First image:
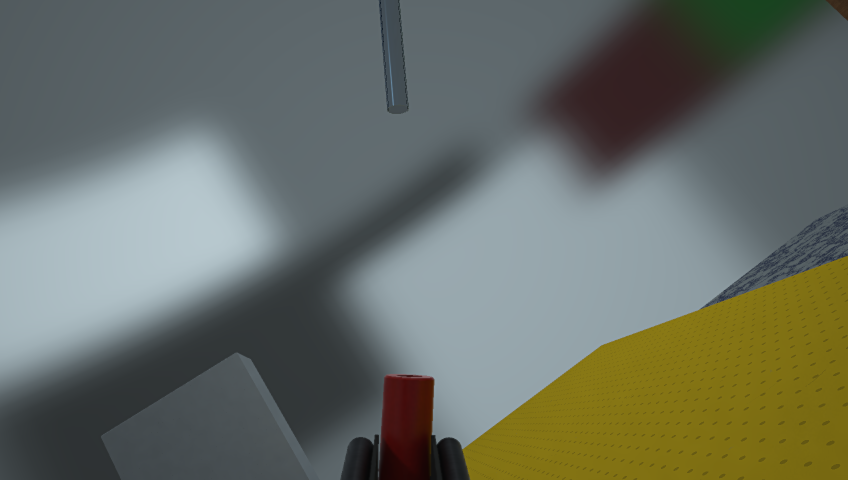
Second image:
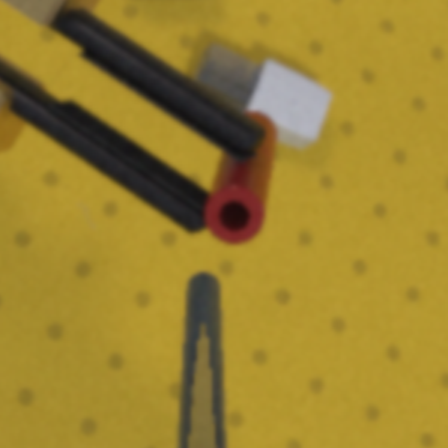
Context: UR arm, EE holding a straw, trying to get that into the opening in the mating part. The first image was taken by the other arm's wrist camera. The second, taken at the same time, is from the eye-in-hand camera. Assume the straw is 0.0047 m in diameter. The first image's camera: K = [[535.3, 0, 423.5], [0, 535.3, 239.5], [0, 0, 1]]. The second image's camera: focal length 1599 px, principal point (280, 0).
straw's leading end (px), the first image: (397, 109)
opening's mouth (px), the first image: (409, 375)
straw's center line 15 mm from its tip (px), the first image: (392, 46)
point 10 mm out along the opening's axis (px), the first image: (412, 326)
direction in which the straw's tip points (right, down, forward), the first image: [0.08, 0.98, -0.19]
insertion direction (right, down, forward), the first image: [-0.05, 0.98, -0.18]
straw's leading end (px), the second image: (203, 289)
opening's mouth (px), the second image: (234, 216)
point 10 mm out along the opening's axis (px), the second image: (230, 233)
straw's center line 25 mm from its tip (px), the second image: (203, 338)
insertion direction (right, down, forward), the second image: [0.04, -0.16, 0.99]
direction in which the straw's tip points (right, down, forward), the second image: [-0.05, -0.05, 1.00]
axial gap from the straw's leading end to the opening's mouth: 56.2 mm
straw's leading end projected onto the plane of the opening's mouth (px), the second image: (231, 177)
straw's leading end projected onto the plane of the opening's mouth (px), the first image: (382, 376)

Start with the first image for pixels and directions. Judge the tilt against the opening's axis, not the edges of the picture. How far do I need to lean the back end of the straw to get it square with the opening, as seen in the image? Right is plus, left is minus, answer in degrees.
8°

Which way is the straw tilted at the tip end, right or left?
Right

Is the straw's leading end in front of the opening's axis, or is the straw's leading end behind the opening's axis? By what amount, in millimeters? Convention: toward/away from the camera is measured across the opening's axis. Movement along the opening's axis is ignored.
in front, 3.9 mm
